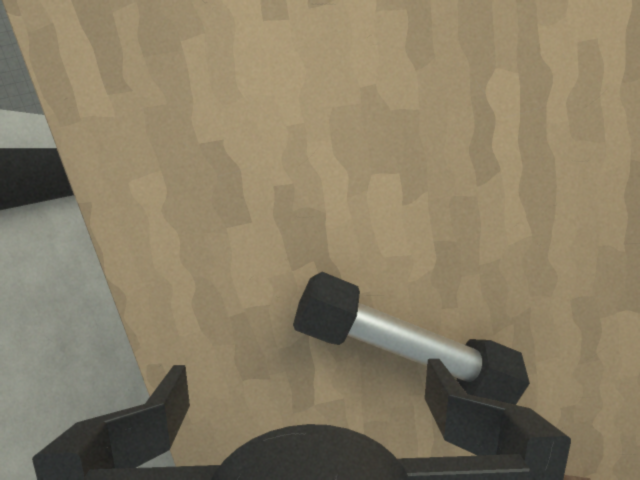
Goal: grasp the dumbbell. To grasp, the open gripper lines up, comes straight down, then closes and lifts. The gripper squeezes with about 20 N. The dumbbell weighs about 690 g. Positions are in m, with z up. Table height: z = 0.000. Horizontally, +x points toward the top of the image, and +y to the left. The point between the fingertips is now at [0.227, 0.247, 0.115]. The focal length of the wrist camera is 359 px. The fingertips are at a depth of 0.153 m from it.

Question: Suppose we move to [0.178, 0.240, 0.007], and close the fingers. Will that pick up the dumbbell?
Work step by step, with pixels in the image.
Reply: Open fingertips: [249, 349] and [383, 346]
Their height above the table: 0.007 m
Way in: a finger hits the dumbbell at [398, 351].
Answer: No
